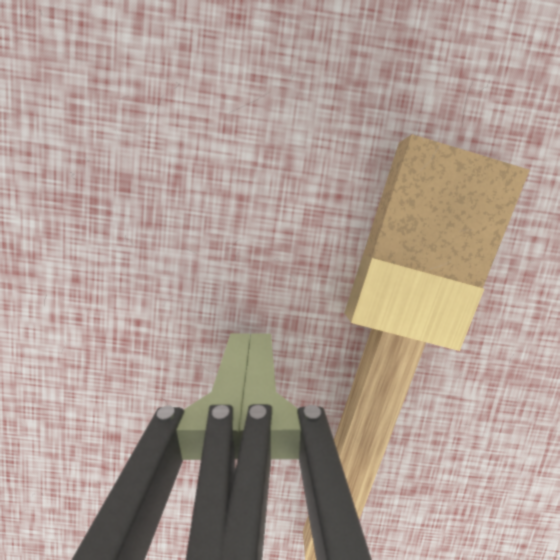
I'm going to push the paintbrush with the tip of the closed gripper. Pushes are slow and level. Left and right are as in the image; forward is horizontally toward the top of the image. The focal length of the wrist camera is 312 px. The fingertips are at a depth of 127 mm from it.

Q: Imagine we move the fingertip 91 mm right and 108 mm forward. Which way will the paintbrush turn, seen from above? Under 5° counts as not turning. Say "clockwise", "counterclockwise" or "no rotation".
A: clockwise

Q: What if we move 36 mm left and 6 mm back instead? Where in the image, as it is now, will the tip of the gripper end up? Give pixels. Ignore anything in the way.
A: (164, 360)

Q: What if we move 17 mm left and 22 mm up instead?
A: (196, 373)
